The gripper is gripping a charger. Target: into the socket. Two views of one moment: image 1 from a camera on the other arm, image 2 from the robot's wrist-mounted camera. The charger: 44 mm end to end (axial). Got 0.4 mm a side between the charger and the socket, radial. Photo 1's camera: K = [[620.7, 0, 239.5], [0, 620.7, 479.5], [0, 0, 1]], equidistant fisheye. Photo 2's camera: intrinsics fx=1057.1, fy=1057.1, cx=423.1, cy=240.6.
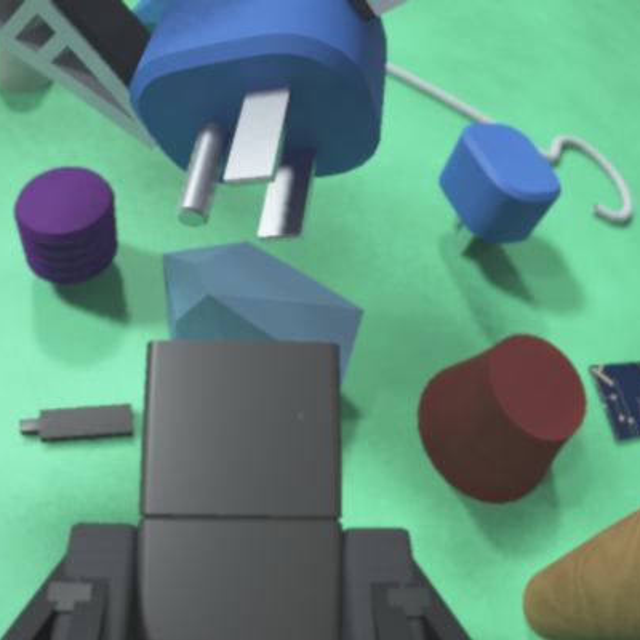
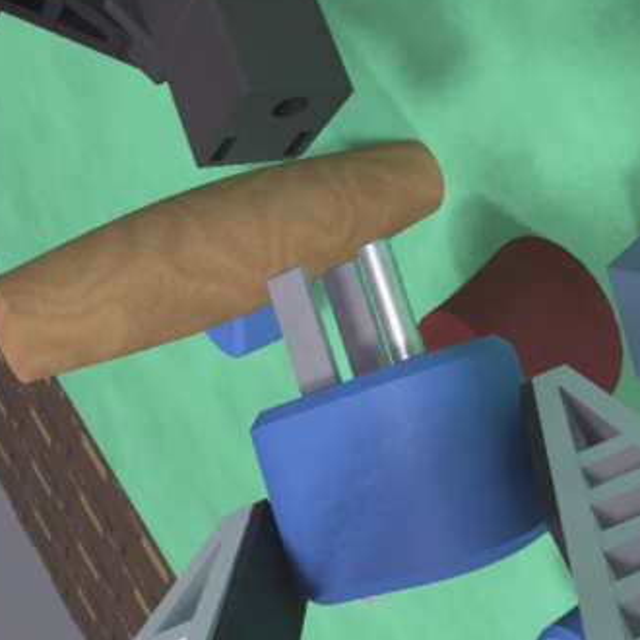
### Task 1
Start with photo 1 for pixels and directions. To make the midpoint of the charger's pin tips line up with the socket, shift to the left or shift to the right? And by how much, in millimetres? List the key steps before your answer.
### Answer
Tip at [229, 215], socket at [242, 368]
Gap along the axis ≈ 22.4 mm
Pushed straight in, it lands at [225, 371]
Its miss has a component of 16.8 px to the left
Scale that way ≈ 8.32 px/mm
Offset = 16.8 / 8.32 = 2.0 mm
So: 2.0 mm right
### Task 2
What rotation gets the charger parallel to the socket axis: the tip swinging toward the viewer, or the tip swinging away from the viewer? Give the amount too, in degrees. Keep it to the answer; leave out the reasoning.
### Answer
2° away
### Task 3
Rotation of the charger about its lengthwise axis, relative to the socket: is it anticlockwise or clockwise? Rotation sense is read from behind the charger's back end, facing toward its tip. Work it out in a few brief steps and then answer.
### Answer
Across its tip, its midline runs from [176, 221] to [287, 211]
Matched to the socket, that would run from [170, 208] to [290, 225]
So it's rolled about 22° clockwise
So: clockwise
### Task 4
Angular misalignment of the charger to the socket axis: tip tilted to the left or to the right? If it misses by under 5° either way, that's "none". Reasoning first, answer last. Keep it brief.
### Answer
Tip at [229, 215]
30 mm back along its center line: [265, 73]
If it were straight, that would be at [234, 65]
The difference has a component of 31.3 px to the right
At about 6.36 px/mm, that's 31.3 / 6.36 = 4.9 mm
Its back end leans asin(4.9 / 30) = 9° that way, so its tip points to the left
So: left
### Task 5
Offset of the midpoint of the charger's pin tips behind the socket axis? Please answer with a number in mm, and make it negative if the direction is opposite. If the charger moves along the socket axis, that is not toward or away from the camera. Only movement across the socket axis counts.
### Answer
1.4
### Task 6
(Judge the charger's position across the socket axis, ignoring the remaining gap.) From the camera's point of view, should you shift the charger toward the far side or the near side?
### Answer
The near side
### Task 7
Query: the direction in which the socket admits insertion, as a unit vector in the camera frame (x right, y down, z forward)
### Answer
[-0.02, 0.99, -0.15]
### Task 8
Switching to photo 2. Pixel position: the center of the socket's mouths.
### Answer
[274, 128]
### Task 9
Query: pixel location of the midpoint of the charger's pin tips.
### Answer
[340, 256]
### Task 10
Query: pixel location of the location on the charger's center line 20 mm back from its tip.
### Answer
[383, 392]
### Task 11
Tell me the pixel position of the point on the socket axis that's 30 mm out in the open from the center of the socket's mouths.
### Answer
[343, 312]
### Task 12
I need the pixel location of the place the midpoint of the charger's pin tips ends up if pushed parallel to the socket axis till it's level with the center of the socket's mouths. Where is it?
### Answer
[288, 120]
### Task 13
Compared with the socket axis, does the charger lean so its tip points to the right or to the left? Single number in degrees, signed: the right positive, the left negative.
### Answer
3
